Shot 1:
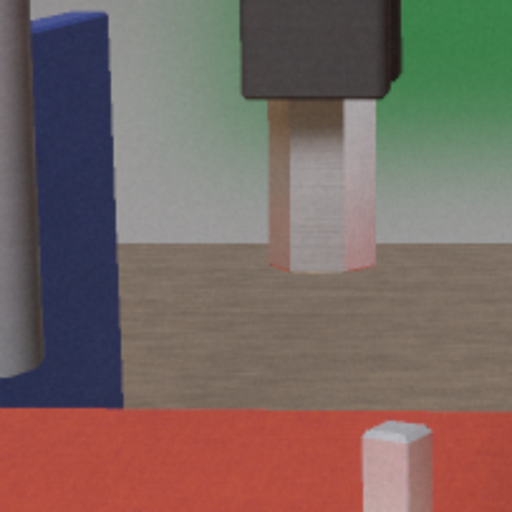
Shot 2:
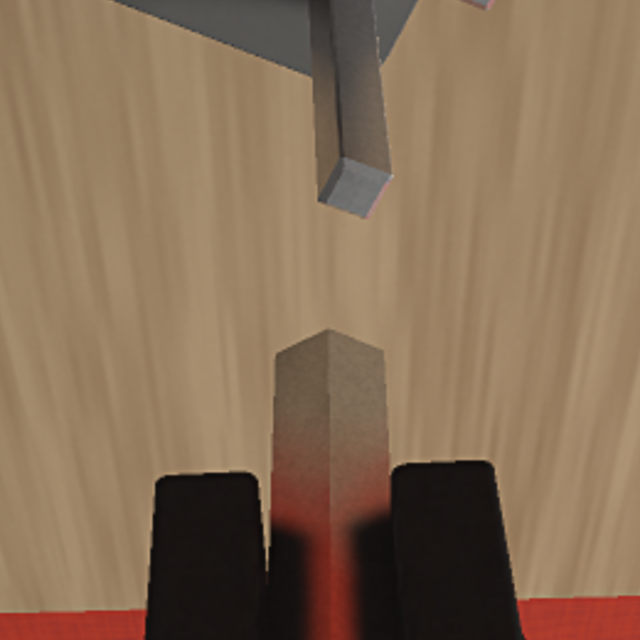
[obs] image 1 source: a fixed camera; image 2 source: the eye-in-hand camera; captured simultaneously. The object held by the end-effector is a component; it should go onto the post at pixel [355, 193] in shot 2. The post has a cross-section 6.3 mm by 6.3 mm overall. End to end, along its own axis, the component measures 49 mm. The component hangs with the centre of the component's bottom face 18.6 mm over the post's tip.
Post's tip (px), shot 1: (397, 427)
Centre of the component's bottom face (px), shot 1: (322, 266)
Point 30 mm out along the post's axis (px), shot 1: (393, 174)
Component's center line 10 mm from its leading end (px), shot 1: (321, 182)
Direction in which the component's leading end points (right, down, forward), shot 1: [0.00, 0.99, 0.15]
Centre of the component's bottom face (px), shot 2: (330, 373)
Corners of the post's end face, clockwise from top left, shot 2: (343, 165), (388, 182), (366, 219), (322, 204)
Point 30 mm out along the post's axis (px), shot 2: (370, 385)
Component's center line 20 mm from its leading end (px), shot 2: (332, 519)
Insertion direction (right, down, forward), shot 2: [-0.02, -0.74, 0.67]
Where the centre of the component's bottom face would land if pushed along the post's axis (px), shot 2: (324, 260)
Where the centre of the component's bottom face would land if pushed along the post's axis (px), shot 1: (325, 419)

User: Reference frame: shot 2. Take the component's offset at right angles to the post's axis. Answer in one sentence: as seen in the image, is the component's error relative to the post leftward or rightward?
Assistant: Its error is leftward.

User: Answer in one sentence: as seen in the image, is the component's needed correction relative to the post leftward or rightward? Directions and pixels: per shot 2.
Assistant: Its needed correction is rightward.

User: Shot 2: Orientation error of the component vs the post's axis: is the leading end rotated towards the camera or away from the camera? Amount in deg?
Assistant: 0.9° away

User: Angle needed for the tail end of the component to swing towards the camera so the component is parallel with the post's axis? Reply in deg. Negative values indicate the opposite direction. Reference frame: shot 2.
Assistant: -0.9

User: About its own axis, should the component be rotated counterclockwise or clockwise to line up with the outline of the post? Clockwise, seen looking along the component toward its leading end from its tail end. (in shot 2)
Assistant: Clockwise

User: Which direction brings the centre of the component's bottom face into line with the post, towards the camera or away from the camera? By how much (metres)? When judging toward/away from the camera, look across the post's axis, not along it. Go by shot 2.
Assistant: 0.0088 m towards

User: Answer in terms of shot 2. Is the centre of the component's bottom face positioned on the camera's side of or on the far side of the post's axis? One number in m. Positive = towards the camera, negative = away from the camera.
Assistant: -0.0088
